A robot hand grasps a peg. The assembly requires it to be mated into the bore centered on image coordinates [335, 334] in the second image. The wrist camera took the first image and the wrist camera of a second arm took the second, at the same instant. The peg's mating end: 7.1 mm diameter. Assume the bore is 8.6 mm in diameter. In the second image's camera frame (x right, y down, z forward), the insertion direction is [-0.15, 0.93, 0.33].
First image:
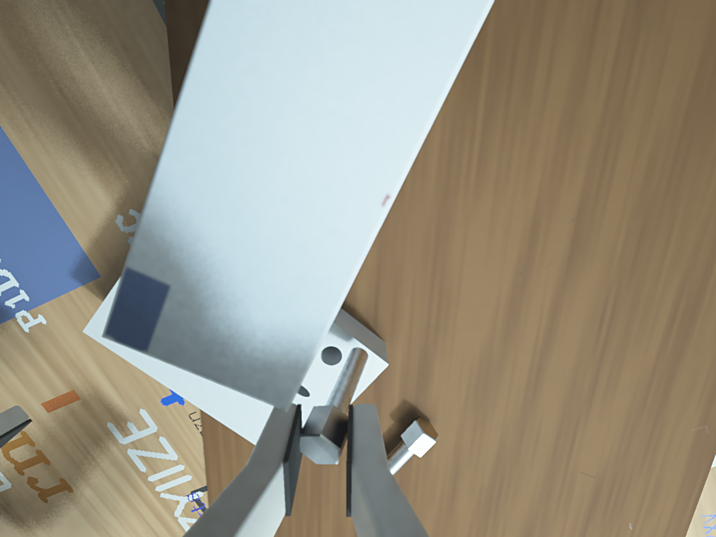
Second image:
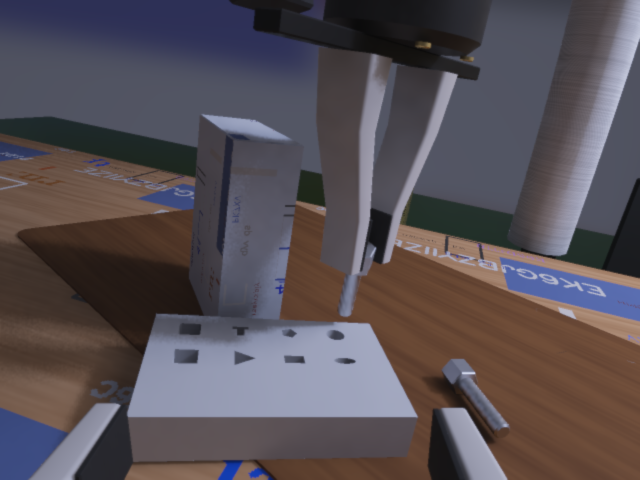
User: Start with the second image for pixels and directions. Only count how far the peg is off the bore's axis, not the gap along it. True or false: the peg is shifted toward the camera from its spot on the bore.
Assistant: False
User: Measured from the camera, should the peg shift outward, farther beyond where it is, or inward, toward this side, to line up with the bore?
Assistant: Inward
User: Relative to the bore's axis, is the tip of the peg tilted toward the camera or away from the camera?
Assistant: away
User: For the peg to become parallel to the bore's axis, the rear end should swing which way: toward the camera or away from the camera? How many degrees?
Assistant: away, 20.8 deg
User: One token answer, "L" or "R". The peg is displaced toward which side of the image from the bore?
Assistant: R
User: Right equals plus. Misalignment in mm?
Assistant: 2.1 mm
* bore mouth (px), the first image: [331, 355]
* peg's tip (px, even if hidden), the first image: [359, 353]
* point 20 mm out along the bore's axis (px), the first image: [327, 385]
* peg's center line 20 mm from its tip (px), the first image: [342, 393]
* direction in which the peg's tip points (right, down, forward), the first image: [0.29, -0.47, 0.84]
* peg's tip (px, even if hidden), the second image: [344, 311]
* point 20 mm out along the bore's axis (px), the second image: [342, 296]
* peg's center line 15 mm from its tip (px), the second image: [349, 290]
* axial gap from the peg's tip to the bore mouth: 6.4 mm
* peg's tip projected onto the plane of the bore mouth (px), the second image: [342, 323]
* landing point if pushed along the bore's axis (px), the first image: [359, 345]
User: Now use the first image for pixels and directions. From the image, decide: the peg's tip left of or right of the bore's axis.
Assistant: right
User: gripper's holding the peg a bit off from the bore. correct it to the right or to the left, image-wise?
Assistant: to the left
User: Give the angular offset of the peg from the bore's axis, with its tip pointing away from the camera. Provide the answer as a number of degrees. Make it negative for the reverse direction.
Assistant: -14.1
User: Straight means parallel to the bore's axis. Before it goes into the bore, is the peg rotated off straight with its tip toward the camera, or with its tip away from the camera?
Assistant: It's rotated with its tip toward the camera.
